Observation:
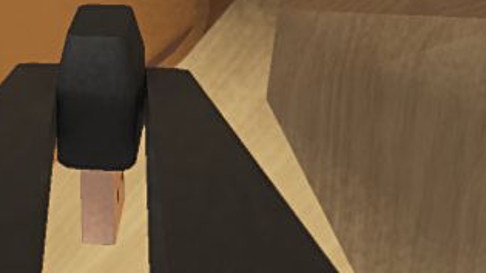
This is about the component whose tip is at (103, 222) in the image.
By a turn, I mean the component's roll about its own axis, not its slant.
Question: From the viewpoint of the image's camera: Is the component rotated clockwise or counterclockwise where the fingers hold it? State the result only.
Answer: Clockwise
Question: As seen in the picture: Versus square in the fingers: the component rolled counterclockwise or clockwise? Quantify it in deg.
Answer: 6° clockwise
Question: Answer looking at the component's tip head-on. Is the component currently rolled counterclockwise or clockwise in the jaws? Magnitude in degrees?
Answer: 6° counterclockwise
